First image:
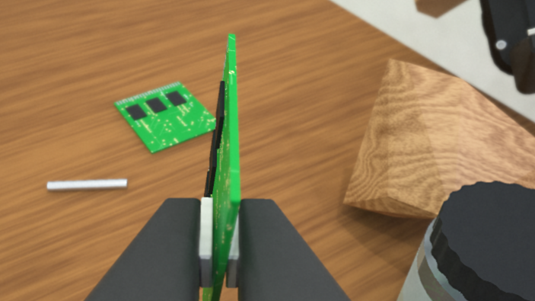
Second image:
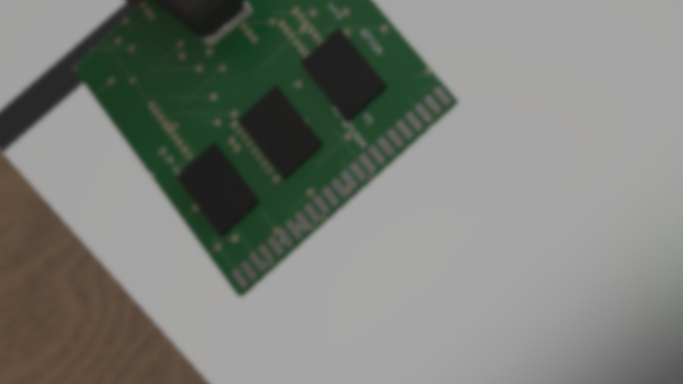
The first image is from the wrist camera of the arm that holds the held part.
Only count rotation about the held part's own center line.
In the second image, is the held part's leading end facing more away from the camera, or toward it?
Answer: toward
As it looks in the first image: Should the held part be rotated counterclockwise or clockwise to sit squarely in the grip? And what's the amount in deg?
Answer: 6.6 degrees counterclockwise
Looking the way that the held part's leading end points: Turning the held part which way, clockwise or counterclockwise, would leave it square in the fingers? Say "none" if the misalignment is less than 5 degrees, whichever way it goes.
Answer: counterclockwise
